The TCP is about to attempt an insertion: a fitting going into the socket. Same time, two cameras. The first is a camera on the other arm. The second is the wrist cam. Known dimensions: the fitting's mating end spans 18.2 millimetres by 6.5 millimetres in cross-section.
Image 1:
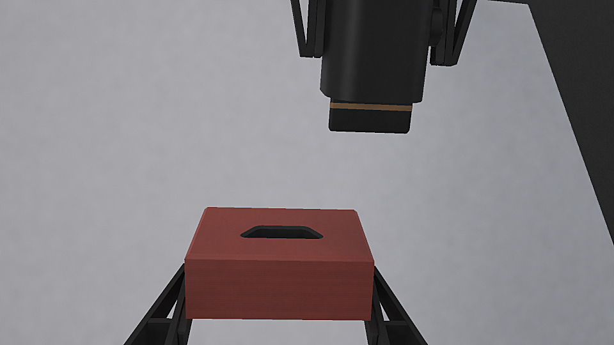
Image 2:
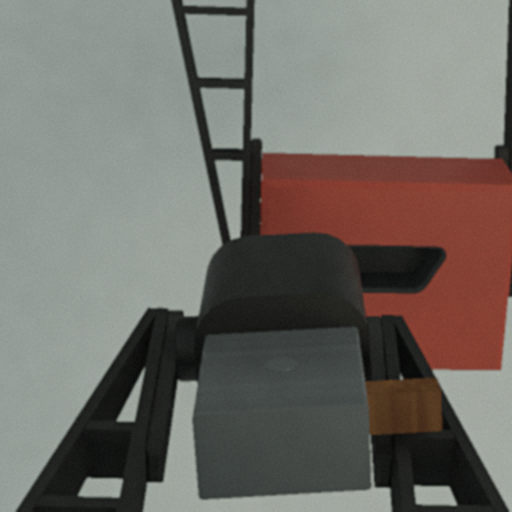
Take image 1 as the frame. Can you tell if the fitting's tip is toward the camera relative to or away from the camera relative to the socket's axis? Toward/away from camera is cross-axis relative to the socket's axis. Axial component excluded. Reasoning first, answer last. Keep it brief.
Image 1: tip at (366, 129), socket at (281, 231)
Image 2: tip at (284, 278), socket at (385, 269)
Let g be the gap along the axis, d the offset away from image 1's camera, and s the offset to the right in image 1
s ≈ 19.0 mm
In image 1 it looks 23.2 mm out along the axis: 0.93 g + 0.36 d - 0.02 s = 23.2
In image 2 it looks -2.5 mm out along the axis: 0.39 g + 0.86 d - 0.33 s = -2.5
Solving: g = 28.7 mm, d = -8.6 mm
=> toward
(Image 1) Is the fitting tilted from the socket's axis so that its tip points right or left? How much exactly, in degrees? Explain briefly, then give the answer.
Tip at (366, 129)
20 mm back along its center line: (374, 37)
If it were straight, that would be at (371, 37)
The difference has a component of 3.0 px right
At about 4.69 px/mm, that's 3.0 / 4.69 = 0.6 mm
Its rear end leans asin(0.6 / 20) = 2° that way, so its tip points left
=> left, 2 degrees
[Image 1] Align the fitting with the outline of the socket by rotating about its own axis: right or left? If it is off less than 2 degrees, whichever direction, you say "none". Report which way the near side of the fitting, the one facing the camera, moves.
left
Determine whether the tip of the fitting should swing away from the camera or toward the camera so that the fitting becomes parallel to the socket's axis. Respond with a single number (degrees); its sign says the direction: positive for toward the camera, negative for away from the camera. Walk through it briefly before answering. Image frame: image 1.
If it were straight, the fitting would be seen about 79° from end-on
It's seen about 77° from end-on
Its rear end leans 79 - 77 = 2° toward the camera, so its tip points away from the camera
=> +2
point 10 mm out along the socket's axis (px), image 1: (282, 193)
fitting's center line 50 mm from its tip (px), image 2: (282, 447)
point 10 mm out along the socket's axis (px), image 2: (392, 293)
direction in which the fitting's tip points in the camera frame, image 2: [-0.04, -0.26, 0.96]
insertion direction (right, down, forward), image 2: [-0.07, -0.30, 0.95]
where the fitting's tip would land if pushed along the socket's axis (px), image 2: (280, 211)
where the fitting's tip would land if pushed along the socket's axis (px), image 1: (359, 248)
